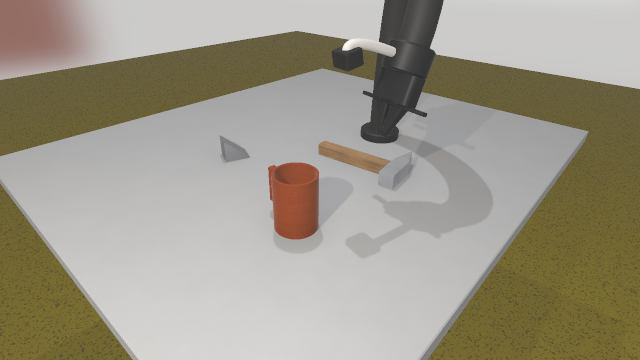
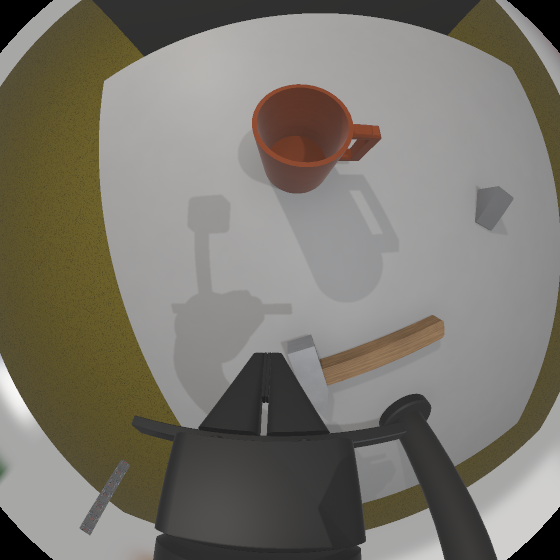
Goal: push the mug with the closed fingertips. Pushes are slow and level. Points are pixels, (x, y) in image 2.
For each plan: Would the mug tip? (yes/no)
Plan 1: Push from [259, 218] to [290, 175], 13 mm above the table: no
